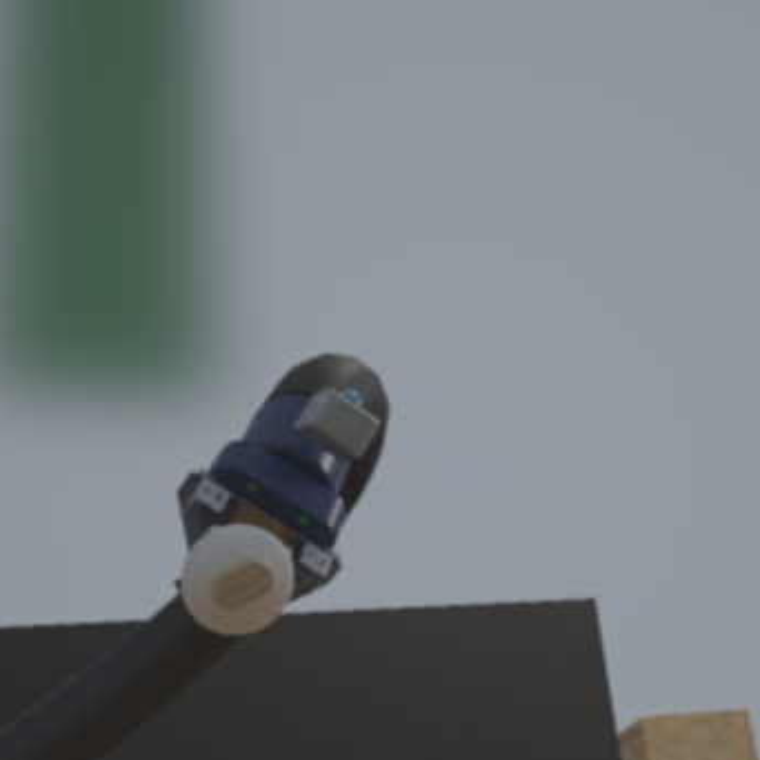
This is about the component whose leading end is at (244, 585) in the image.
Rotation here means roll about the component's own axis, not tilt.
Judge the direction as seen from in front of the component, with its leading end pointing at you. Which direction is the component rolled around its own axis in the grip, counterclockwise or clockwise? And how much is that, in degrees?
31 degrees clockwise

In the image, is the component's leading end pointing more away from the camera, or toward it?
toward

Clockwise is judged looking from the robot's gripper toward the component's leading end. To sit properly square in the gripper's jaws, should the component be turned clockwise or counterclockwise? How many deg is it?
31 degrees clockwise
